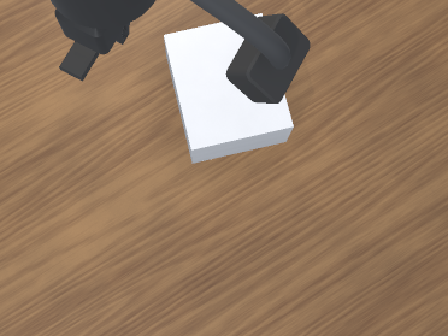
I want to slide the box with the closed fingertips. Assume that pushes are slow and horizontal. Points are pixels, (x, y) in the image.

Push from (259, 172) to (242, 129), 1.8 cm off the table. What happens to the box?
It slides along with almost no turn.

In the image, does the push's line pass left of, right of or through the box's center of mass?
Through it

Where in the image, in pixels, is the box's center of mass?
(226, 89)

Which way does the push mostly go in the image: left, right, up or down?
up
